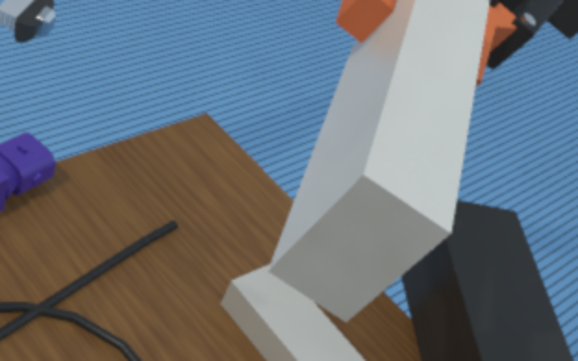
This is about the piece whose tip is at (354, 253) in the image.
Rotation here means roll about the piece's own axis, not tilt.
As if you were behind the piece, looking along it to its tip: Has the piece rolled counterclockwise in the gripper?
no
